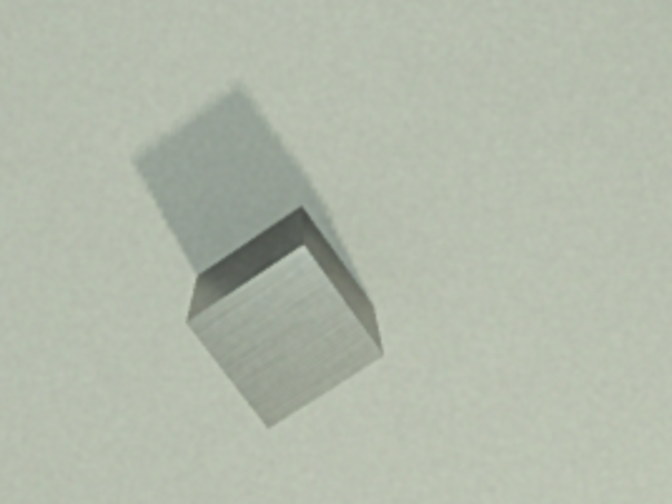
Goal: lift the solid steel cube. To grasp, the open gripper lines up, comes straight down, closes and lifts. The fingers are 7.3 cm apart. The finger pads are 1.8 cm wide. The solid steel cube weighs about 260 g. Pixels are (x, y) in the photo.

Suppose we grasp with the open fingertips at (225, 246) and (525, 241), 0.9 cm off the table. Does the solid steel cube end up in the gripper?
No
